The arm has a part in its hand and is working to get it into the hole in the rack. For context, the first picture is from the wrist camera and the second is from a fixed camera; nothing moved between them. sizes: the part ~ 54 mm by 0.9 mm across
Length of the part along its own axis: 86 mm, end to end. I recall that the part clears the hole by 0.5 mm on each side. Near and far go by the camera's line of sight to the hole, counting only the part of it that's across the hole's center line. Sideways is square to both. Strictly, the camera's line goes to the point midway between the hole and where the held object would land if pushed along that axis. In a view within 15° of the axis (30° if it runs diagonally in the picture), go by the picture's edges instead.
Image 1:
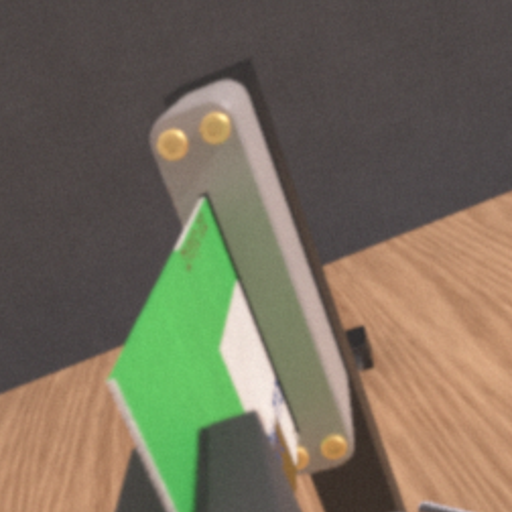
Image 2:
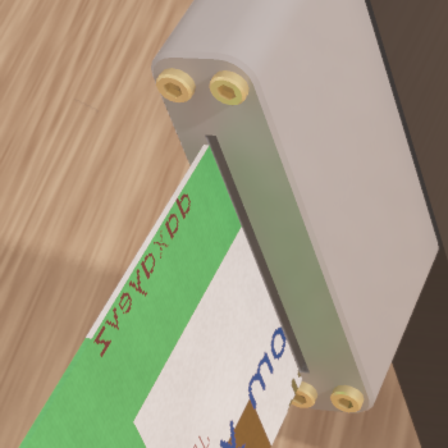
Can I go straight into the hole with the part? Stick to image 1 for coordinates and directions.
Yes. It's lined up and straight, so push it straight in.
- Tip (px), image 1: (251, 323)
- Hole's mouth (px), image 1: (252, 320)
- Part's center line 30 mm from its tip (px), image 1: (241, 384)
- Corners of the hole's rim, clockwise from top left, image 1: (199, 197), (208, 194), (299, 431), (291, 433)
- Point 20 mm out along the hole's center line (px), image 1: (246, 358)
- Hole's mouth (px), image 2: (260, 261)
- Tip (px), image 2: (256, 268)
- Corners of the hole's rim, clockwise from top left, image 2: (205, 137), (216, 137), (309, 371), (299, 370)
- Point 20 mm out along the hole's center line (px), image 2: (207, 361)
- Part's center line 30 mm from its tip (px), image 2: (174, 424)
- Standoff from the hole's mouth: 1.5 mm
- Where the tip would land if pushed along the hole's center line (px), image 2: (260, 261)
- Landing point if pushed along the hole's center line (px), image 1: (252, 321)
